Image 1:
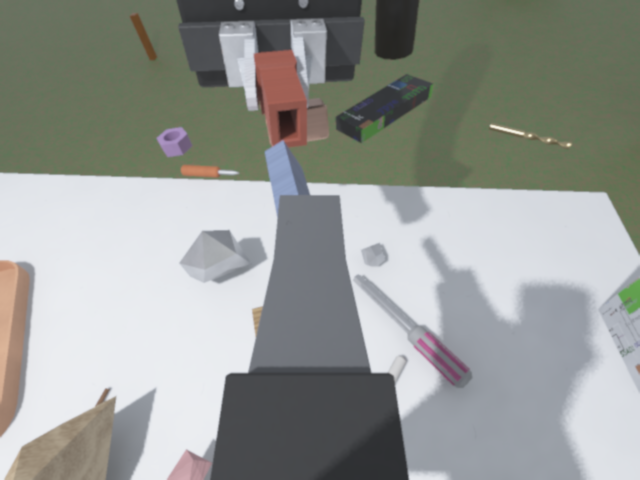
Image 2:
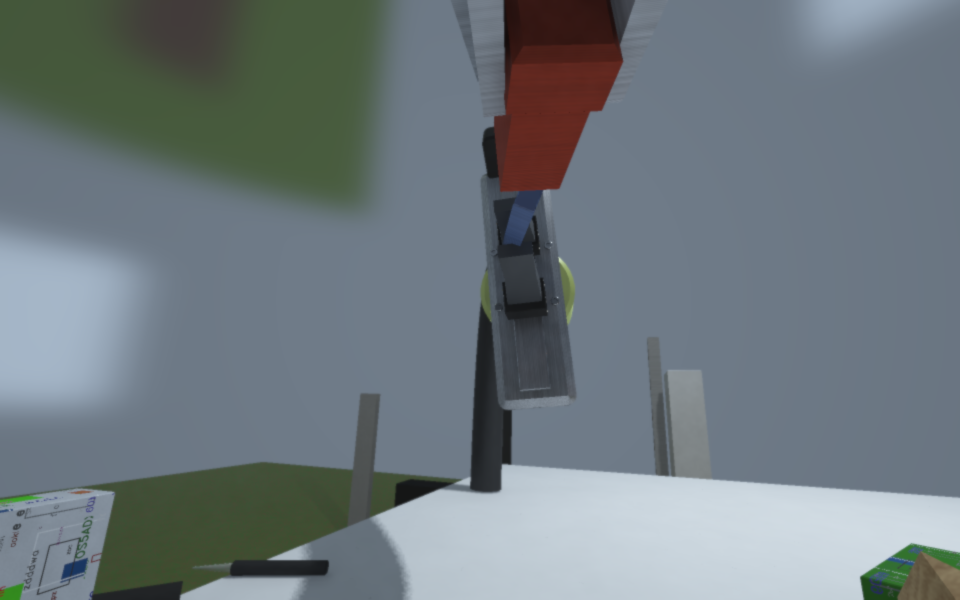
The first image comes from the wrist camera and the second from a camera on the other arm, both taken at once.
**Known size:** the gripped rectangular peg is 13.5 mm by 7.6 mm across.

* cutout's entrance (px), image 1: (288, 126)
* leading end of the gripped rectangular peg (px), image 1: (283, 159)
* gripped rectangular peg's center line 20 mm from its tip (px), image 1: (292, 193)
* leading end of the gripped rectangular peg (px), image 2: (531, 190)
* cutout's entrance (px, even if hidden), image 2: (525, 155)
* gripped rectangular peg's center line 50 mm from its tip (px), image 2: (514, 237)
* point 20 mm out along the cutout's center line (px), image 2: (517, 193)
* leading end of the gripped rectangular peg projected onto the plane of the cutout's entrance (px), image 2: (545, 137)
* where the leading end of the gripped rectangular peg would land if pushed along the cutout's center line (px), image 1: (273, 116)

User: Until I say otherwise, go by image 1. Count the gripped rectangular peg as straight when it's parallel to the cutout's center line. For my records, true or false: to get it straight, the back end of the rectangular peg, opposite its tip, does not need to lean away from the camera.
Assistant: False

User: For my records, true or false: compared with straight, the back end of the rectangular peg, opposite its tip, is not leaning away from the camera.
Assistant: True

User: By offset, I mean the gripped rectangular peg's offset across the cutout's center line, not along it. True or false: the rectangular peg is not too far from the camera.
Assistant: True

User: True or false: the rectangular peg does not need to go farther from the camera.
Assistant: False

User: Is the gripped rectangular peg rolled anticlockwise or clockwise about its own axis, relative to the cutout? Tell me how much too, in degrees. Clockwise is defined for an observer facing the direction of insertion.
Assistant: anticlockwise, 26.6 degrees

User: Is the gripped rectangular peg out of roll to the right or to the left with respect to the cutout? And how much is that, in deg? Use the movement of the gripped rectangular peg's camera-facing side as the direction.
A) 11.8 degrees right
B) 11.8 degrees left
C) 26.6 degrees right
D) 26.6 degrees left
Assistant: D

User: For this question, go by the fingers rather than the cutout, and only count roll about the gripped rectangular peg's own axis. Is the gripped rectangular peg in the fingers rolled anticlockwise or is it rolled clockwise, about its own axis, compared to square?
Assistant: anticlockwise
